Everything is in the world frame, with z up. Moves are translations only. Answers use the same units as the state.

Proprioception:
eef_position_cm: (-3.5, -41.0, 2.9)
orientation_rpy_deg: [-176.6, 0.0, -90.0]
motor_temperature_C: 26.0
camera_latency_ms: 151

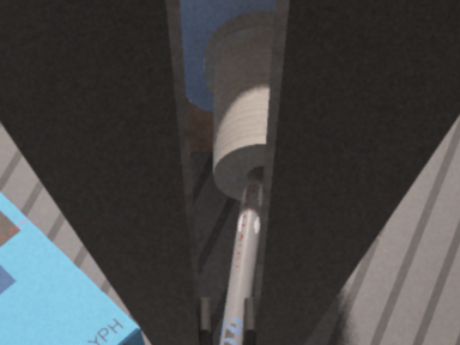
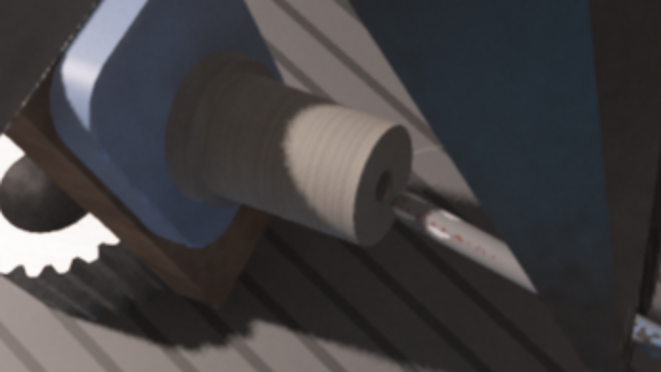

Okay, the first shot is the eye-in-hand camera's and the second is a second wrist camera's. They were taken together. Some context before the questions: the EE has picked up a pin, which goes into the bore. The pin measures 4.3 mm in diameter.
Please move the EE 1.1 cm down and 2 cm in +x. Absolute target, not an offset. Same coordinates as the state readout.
(-1.5, -41.0, 1.8)
